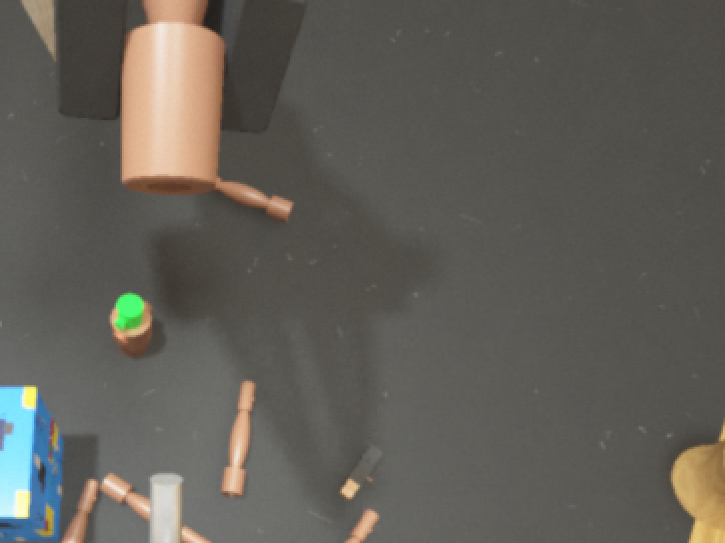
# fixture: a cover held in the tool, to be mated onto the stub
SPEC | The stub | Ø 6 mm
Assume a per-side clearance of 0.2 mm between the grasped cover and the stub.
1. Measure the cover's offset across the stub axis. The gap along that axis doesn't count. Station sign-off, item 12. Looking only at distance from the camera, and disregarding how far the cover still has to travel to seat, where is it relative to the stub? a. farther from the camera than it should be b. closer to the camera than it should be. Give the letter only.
b
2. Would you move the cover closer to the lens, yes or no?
No
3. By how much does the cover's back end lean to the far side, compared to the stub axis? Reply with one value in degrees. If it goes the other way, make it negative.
0
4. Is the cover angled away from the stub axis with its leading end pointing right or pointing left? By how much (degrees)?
left, 2°
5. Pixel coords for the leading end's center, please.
x=168, y=187
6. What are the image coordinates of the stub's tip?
x=166, y=479
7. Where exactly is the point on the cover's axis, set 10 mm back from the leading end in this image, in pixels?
x=171, y=99
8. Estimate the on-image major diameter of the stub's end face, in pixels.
33 px
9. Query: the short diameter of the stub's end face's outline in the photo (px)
12 px
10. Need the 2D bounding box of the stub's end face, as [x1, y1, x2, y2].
[149, 473, 182, 485]
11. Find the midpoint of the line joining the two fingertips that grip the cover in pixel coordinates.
x=175, y=61
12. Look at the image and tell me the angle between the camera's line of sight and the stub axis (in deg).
69°
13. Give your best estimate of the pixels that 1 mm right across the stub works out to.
5.5
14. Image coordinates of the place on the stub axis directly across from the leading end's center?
x=167, y=194
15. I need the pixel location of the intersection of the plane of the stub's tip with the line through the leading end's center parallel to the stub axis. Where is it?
x=167, y=492
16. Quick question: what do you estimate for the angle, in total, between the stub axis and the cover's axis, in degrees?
2°
